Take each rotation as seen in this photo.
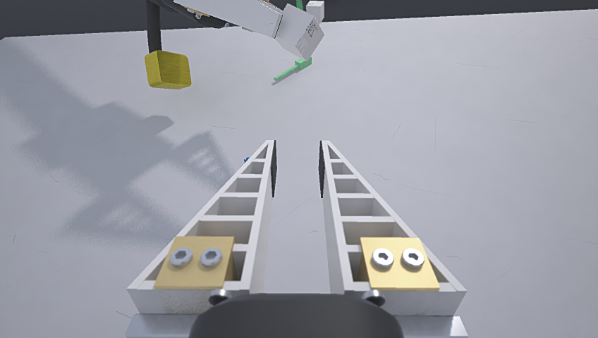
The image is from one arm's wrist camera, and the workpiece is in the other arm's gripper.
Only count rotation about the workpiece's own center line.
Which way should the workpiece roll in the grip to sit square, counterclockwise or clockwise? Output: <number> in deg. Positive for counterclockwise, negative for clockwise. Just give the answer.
20
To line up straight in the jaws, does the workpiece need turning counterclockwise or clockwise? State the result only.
Counterclockwise
